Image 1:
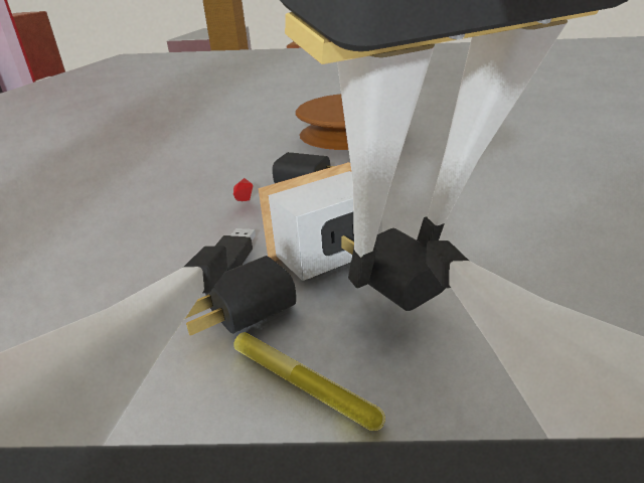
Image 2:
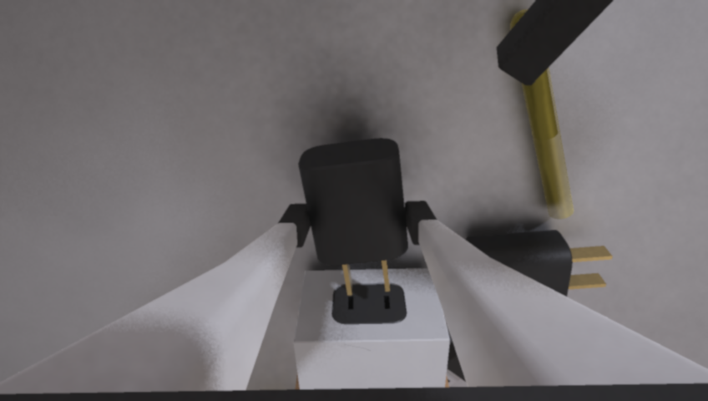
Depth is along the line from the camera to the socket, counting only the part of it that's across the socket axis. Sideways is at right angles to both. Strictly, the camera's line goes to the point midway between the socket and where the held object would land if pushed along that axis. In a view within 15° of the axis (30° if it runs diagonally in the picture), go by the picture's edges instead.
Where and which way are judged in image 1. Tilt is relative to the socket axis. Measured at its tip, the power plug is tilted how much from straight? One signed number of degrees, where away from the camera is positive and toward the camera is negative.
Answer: -6°
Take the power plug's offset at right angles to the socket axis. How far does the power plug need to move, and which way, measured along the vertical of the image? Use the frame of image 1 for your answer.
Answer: 1 mm toward the bottom
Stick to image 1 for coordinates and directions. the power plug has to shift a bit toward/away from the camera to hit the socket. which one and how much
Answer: away, 1 mm
